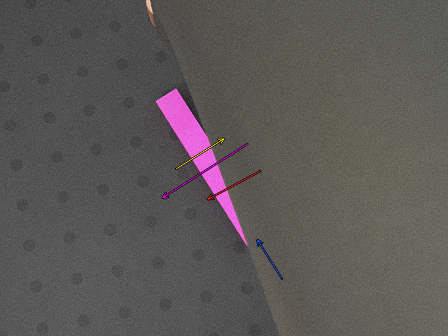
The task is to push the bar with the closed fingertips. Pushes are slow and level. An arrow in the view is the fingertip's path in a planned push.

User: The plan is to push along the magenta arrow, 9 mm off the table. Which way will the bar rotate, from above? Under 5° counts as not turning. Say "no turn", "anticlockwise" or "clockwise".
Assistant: anticlockwise
